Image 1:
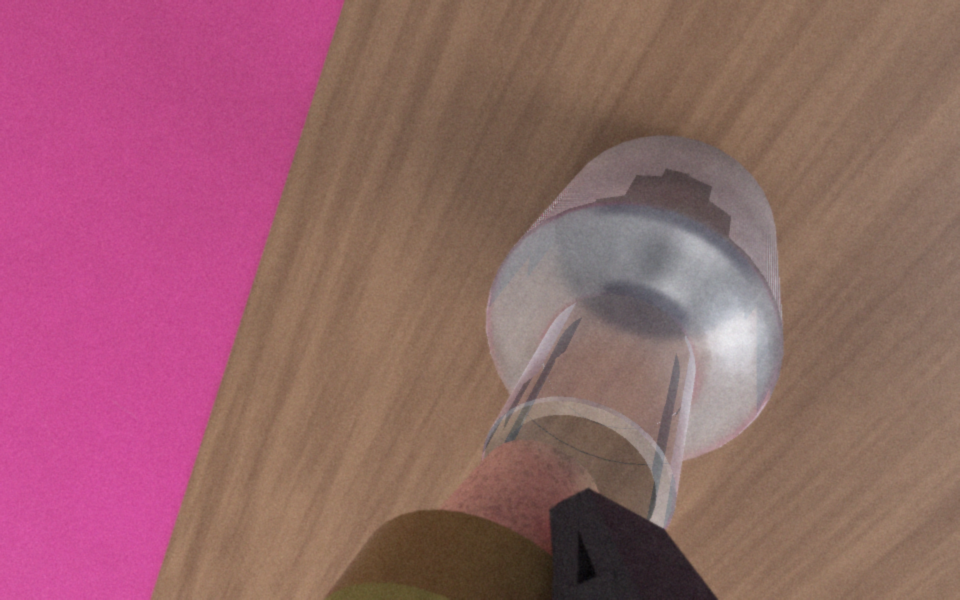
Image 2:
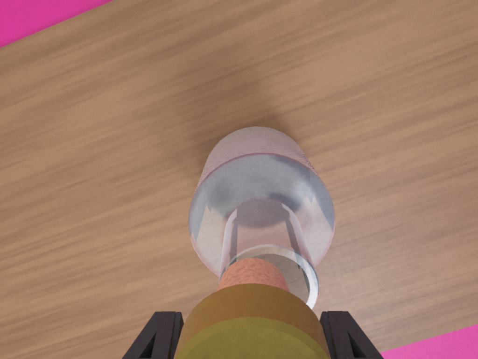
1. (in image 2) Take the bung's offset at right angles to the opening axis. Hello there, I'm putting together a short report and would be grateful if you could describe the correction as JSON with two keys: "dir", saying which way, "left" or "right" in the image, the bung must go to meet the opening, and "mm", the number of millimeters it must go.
{"dir": "right", "mm": 4}
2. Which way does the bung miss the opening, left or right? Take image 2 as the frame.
left
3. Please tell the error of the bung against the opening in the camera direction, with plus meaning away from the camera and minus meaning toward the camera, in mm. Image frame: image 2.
-2 mm
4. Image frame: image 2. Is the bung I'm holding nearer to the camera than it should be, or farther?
It's nearer than it should be.
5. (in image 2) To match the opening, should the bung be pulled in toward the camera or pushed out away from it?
Pushed out
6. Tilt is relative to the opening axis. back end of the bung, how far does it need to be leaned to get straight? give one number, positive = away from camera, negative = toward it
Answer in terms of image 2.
+2°
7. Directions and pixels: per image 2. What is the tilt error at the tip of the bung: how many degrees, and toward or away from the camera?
2° away from the camera
